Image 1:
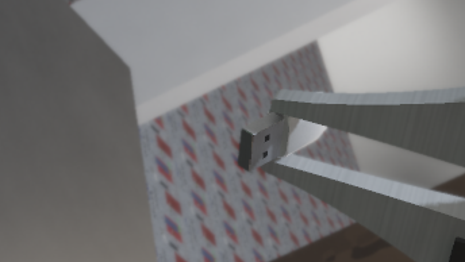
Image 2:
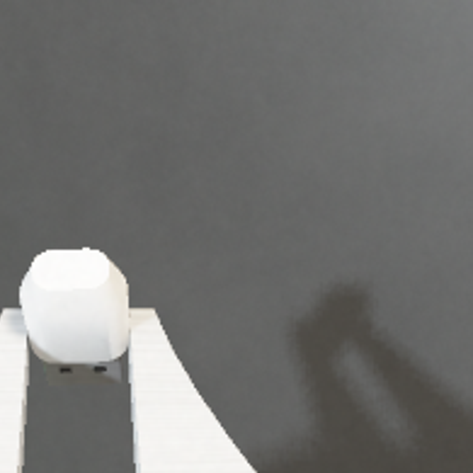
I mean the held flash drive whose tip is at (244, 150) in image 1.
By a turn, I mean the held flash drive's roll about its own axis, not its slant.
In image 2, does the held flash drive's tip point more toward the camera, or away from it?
Away
